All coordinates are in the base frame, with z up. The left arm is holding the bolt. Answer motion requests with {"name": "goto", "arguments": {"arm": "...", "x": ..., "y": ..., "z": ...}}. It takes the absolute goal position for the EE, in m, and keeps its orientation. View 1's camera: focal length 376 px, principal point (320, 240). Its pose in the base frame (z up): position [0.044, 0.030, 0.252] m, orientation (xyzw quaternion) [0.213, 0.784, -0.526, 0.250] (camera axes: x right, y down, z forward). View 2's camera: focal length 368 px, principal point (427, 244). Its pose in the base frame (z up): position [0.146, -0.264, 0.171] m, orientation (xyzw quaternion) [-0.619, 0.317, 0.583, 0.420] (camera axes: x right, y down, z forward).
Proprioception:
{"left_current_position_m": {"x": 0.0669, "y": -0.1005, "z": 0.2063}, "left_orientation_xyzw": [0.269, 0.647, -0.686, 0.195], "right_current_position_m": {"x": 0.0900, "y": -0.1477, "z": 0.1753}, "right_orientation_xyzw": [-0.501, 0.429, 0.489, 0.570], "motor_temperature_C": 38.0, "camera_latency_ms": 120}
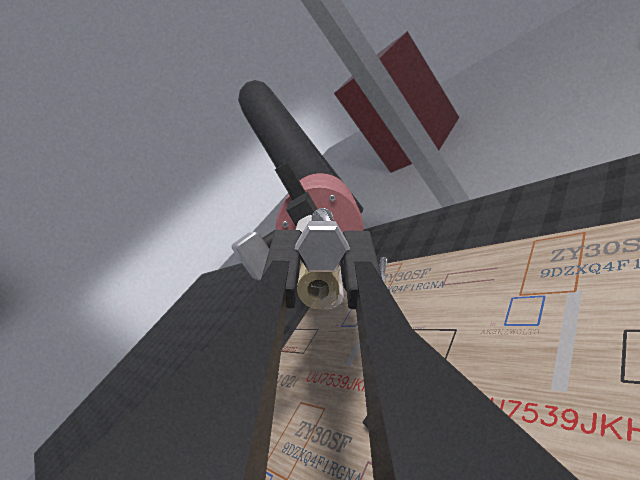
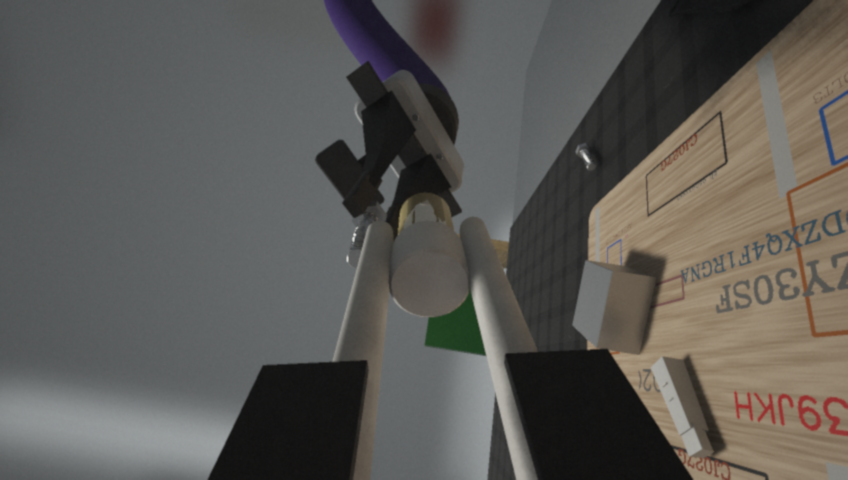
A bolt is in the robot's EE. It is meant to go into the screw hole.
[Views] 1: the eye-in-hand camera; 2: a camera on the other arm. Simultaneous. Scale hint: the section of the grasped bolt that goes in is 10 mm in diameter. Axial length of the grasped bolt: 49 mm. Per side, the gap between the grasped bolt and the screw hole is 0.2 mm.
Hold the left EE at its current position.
{"name": "goto", "arguments": {"arm": "left", "x": 0.0669, "y": -0.1005, "z": 0.2063}}
